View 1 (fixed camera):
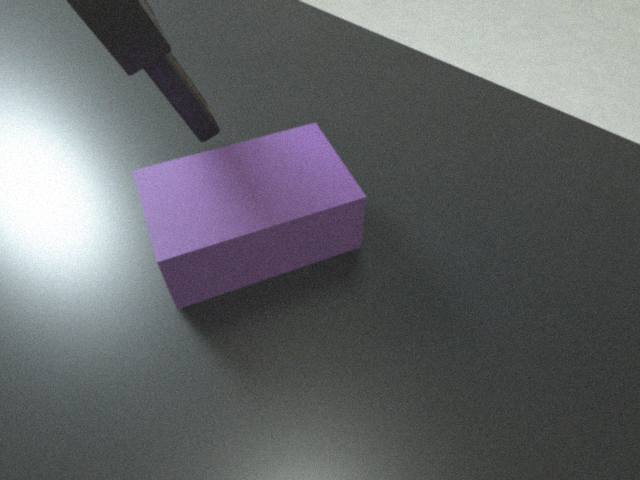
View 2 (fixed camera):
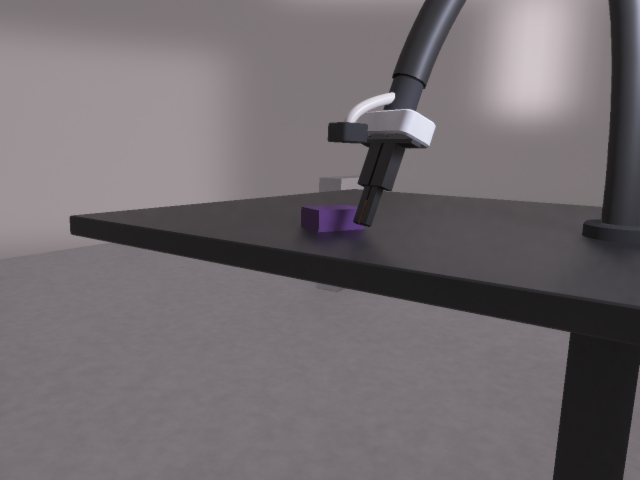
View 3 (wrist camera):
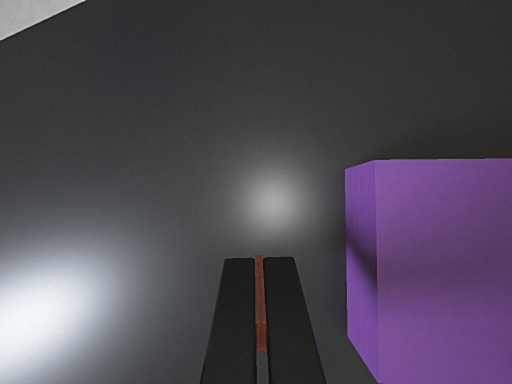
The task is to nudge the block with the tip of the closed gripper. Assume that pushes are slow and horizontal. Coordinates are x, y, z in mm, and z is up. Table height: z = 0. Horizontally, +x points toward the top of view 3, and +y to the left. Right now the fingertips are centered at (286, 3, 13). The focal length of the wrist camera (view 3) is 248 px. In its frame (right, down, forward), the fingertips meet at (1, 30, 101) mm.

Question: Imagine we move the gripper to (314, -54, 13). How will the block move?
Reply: It slides, and turns clockwise by about 35° (seen from above).

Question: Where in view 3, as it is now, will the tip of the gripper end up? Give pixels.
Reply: (399, 197)

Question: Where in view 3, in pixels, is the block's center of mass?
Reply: (419, 259)
